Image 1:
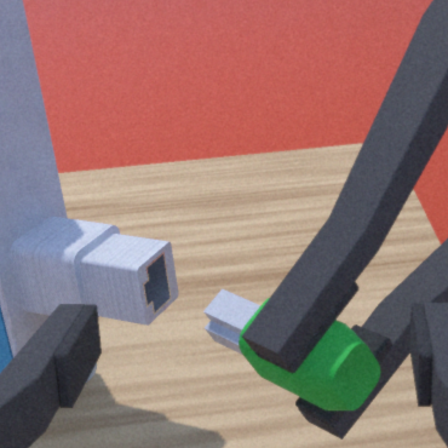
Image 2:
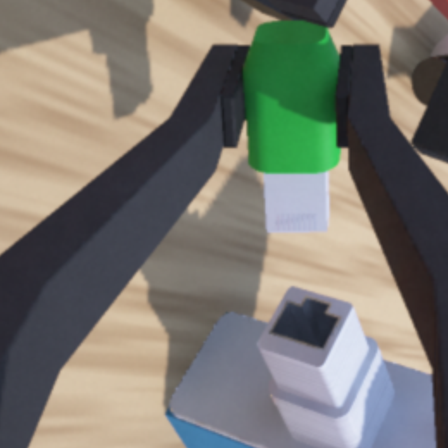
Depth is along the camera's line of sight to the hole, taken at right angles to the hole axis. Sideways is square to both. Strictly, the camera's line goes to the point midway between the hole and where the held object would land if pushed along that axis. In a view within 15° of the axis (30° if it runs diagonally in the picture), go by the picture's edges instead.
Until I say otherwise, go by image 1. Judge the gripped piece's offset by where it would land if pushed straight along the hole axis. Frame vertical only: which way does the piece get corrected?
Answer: Toward the top
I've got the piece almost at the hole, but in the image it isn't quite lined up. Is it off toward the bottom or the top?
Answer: bottom
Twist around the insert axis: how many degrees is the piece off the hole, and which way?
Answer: 26.2°, counterclockwise
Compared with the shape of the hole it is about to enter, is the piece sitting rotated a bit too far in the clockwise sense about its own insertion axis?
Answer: No
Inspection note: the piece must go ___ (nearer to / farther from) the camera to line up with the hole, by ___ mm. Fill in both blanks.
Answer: Farther from, 7 mm
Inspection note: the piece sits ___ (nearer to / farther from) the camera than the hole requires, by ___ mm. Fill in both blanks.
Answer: Nearer to, 7 mm
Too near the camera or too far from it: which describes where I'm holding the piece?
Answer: Too near the camera.
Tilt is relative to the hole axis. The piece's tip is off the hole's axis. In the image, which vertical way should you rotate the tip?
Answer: Down
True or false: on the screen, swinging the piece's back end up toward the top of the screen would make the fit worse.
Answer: False
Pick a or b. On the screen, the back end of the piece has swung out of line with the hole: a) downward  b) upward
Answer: a
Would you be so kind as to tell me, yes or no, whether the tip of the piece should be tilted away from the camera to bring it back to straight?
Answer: No
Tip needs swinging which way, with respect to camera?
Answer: Toward the camera.
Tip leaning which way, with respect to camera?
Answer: Away from the camera.
